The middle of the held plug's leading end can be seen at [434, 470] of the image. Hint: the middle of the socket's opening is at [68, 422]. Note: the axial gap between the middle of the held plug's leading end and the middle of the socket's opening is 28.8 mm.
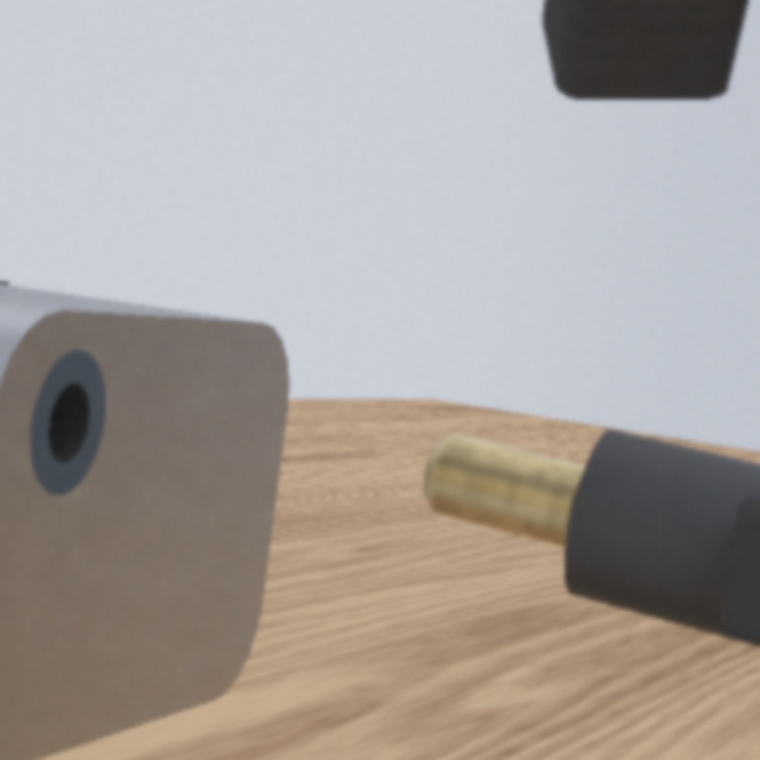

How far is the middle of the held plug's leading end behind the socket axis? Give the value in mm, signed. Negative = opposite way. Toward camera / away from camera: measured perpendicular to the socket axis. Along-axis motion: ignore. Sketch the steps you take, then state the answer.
Leading end at [434, 470], socket at [68, 422]
Gap along the axis ≈ 28.8 mm
Pushed straight in, it lands at [65, 406]
Its miss has a component of 6.6 px toward the viewer
Scale that way ≈ 6.64 px/mm
Offset = 6.6 / 6.64 = 1.0 mm
Answer: -1.0
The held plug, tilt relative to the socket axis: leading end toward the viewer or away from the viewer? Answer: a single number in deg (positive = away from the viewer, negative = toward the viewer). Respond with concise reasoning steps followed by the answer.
If it were straight, the held plug would be seen about 71° from end-on
It's seen about 72° from end-on
Its rear end leans 72 - 71 = 1° away from the viewer, so its leading end points toward the viewer
Answer: -1
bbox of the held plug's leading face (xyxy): [423, 443, 445, 498]
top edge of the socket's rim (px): [76, 382]
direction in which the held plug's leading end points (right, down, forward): [-0.88, -0.20, 0.44]
